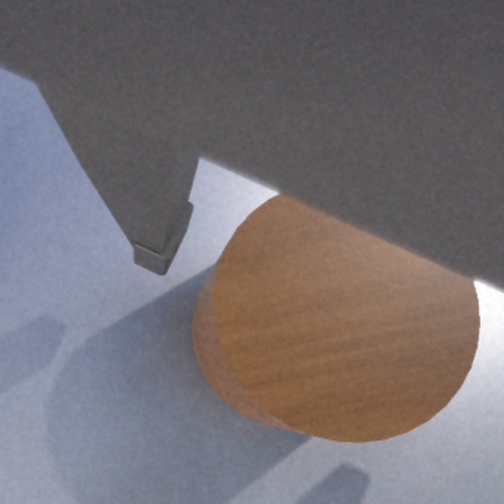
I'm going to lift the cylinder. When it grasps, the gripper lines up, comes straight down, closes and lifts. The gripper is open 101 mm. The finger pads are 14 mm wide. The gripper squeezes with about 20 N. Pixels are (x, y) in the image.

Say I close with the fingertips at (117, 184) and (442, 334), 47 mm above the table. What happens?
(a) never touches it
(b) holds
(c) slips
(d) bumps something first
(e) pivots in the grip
d
